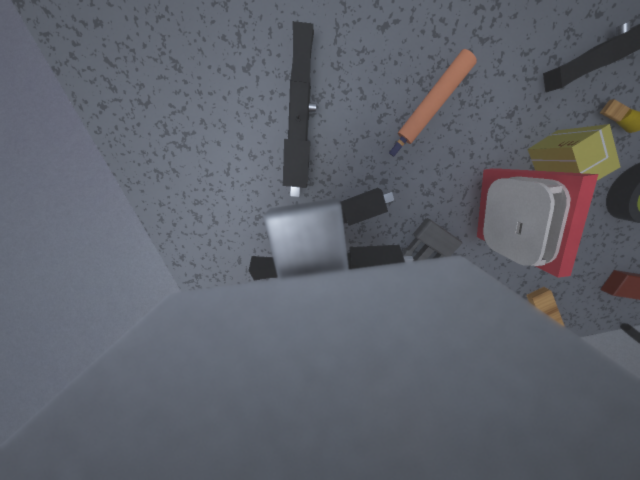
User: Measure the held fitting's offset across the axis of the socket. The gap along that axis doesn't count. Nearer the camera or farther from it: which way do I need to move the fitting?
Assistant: Nearer the camera.

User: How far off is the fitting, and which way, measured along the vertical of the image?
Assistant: 10 mm toward the bottom

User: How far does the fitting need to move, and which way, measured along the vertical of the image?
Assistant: 10 mm toward the top

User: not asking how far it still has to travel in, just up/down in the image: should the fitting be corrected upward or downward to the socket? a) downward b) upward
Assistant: b

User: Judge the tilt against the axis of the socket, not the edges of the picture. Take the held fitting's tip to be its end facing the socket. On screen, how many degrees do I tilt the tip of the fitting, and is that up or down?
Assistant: 4.9°, up

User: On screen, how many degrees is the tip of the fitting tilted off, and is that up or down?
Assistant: 4.9°, down

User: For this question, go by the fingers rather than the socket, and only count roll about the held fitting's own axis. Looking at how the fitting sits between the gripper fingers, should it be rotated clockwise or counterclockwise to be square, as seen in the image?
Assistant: Counterclockwise

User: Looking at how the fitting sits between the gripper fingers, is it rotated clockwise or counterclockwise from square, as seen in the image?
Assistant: Clockwise

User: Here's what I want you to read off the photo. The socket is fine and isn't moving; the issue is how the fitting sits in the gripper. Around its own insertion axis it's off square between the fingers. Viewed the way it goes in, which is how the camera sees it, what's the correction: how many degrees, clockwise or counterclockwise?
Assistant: 30.0 degrees counterclockwise

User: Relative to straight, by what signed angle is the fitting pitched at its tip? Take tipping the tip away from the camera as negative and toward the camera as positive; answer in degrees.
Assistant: -2.4°

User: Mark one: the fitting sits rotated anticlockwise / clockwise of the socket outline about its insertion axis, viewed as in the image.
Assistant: clockwise

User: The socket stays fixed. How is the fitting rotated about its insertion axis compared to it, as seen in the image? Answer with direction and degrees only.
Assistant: clockwise 30.0 degrees
